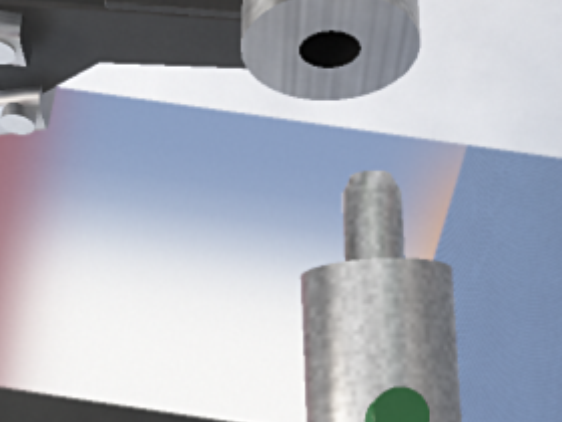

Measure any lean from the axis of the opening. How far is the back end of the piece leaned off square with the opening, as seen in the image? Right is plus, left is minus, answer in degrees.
2°
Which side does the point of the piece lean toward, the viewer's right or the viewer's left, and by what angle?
The viewer's left, 2°
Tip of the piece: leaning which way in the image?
Left
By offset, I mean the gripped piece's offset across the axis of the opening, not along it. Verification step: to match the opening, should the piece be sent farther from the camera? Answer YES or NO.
NO
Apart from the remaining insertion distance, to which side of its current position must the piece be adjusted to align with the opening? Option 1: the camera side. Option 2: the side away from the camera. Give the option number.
1
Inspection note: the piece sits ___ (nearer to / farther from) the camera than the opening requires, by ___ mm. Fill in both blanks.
Farther from, 6 mm
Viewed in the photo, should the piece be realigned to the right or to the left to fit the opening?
Left
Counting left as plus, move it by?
4 mm
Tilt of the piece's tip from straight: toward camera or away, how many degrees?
Toward, 15°
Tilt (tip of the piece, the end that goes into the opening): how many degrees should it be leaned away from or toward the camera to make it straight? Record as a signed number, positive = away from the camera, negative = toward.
15°
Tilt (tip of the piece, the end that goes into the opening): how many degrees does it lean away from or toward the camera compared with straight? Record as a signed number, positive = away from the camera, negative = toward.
-15°
